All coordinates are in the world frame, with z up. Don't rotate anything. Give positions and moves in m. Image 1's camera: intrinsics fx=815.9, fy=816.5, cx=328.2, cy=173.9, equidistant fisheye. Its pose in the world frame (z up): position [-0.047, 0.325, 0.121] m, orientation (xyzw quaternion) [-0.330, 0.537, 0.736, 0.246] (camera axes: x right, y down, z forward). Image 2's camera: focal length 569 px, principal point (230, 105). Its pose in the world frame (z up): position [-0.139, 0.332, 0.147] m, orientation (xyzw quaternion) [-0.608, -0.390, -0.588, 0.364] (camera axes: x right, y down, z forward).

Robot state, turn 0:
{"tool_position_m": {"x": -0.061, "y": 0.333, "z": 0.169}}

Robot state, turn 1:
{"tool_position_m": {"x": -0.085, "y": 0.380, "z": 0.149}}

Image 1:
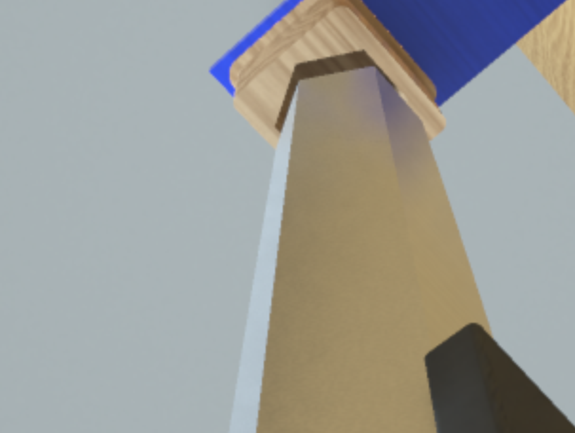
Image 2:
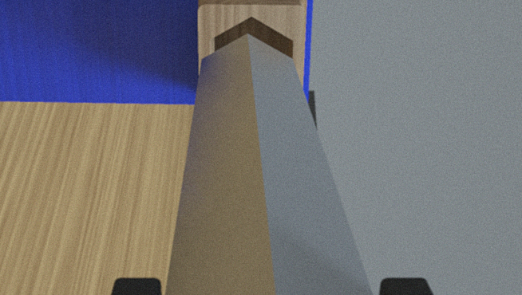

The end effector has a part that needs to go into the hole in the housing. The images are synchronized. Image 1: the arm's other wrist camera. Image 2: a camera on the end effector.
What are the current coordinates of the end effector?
{"x": -0.085, "y": 0.380, "z": 0.149}

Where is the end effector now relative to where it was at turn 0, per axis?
{"x": -0.024, "y": 0.047, "z": -0.020}

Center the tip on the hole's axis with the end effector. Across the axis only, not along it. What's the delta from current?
{"x": -0.001, "y": 0.000, "z": 0.001}
